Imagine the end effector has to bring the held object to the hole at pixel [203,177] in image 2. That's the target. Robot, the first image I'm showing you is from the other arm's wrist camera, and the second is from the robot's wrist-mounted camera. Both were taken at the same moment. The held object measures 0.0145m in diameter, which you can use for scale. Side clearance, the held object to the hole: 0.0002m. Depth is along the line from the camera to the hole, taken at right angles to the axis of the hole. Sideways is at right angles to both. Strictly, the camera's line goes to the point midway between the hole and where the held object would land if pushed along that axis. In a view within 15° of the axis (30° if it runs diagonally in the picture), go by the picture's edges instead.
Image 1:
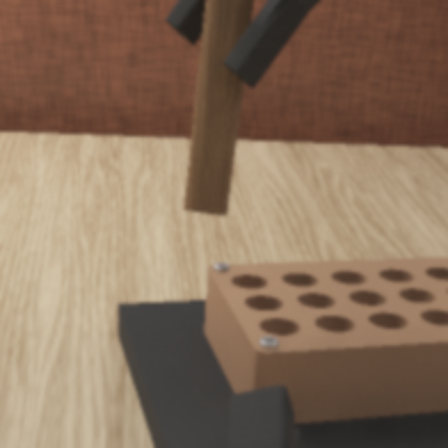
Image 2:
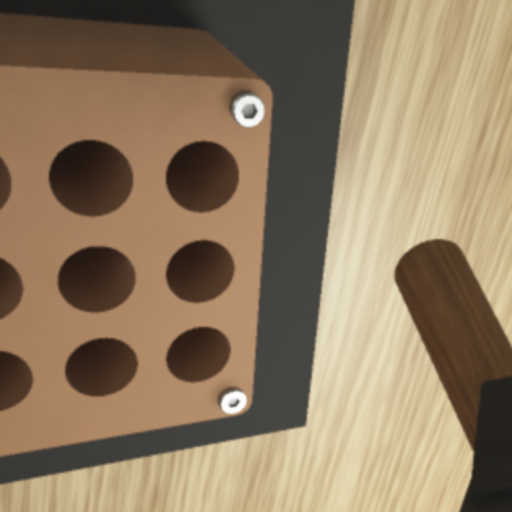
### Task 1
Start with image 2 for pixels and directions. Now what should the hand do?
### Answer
Swing the held object's tail end 16° right and 3° to the near side, pivoting on its tip. Move the held object 19.1 mm left and 21.2 mm to the near side. Then slide it straight in.
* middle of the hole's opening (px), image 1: (279, 326)
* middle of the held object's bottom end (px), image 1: (205, 212)
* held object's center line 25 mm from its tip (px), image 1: (214, 131)
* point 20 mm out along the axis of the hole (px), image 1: (284, 273)
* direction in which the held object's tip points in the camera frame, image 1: [-0.14, 0.95, 0.29]
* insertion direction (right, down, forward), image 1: [-0.07, 0.84, 0.54]
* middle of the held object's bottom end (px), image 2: (429, 268)
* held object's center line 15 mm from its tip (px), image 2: (456, 323)
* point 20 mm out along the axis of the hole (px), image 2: (243, 222)
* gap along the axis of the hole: 41.6 mm
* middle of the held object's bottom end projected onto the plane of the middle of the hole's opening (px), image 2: (331, 177)
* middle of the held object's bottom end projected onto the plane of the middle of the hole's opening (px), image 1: (201, 330)
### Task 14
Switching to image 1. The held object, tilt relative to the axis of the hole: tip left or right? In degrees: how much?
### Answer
4° left
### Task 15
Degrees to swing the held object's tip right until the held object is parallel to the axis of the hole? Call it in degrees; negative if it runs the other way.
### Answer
4
